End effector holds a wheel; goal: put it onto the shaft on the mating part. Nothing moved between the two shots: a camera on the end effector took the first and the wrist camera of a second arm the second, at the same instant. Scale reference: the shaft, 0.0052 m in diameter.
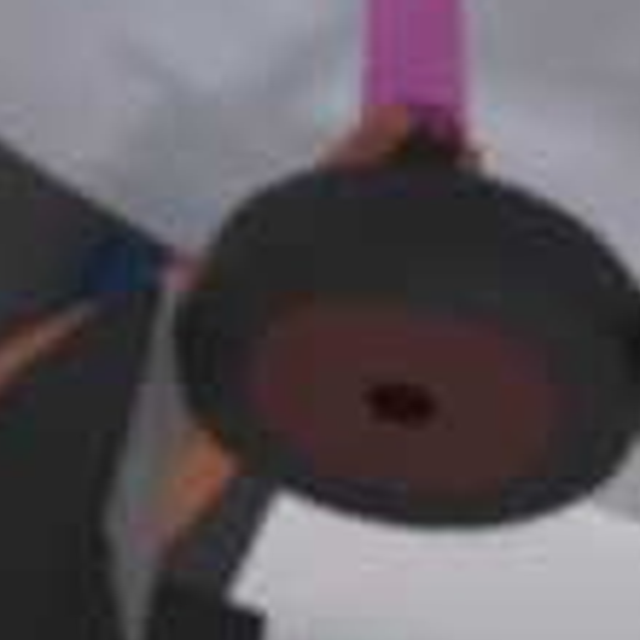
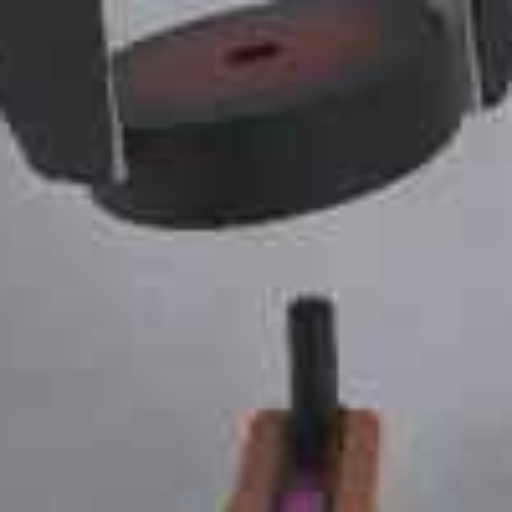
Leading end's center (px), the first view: (423, 314)
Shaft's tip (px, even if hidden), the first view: (416, 260)
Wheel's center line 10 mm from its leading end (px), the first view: (403, 394)
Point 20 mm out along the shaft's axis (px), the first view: (418, 411)
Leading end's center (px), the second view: (275, 152)
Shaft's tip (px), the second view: (310, 298)
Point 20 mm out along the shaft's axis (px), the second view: (304, 113)
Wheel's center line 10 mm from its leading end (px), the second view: (256, 64)
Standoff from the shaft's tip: 14.1 mm
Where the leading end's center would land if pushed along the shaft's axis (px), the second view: (280, 277)
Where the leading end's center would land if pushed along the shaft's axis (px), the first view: (421, 211)
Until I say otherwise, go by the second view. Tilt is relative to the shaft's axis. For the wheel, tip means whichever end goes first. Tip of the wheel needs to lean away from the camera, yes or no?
No
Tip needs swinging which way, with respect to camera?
Toward the camera.
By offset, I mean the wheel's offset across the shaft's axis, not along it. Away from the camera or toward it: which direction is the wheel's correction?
Toward the camera.
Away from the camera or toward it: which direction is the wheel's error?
Away from the camera.
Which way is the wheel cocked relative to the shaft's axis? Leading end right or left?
Right
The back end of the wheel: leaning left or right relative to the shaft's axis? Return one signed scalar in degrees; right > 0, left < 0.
-9.5
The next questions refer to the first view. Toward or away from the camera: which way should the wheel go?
Away from the camera
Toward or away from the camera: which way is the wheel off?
Toward the camera
